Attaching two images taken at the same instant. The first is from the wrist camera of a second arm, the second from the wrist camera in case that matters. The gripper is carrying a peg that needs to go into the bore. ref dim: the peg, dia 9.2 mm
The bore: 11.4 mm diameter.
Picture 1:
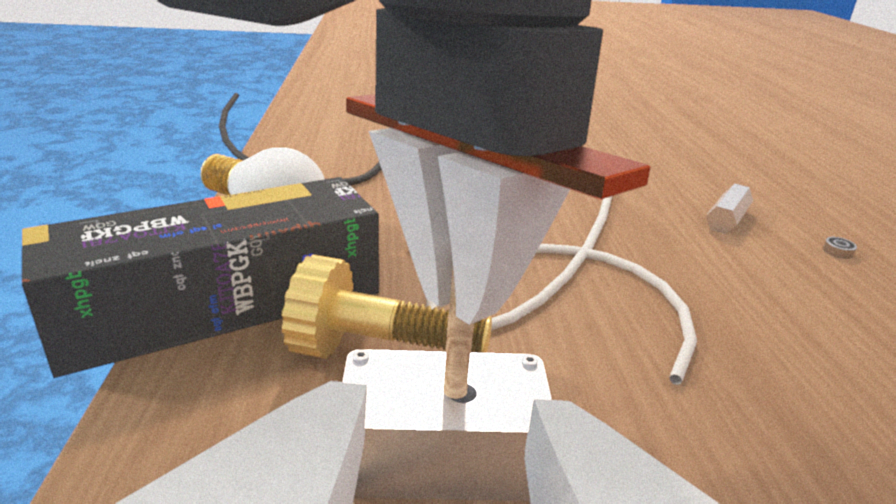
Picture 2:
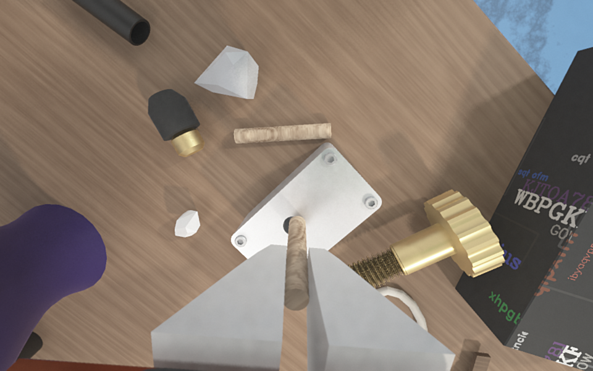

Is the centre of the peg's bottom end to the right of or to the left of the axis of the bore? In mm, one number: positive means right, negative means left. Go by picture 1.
-3.0
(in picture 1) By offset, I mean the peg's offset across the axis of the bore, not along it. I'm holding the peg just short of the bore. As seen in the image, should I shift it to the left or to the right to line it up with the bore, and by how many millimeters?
To the right, 3.0 mm
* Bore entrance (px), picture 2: (293, 225)
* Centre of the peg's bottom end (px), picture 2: (297, 223)
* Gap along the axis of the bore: 0.5 mm
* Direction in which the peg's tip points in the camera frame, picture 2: [0.01, -0.30, 0.95]
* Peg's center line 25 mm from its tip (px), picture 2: (296, 246)
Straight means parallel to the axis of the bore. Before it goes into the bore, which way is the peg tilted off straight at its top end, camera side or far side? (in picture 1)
Far side
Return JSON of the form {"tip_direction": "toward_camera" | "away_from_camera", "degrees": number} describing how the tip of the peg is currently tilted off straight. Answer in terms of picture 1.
{"tip_direction": "toward_camera", "degrees": 5}
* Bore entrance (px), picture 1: (462, 392)
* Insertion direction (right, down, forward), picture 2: [0.06, -0.23, 0.97]
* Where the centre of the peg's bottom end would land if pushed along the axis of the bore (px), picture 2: (297, 223)
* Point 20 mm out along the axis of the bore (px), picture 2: (290, 241)
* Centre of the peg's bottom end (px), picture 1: (454, 390)
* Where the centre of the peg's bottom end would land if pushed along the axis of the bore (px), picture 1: (454, 391)
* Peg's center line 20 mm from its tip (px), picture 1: (458, 346)
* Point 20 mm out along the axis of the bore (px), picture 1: (466, 351)
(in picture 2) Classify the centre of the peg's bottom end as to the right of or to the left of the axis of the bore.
Right
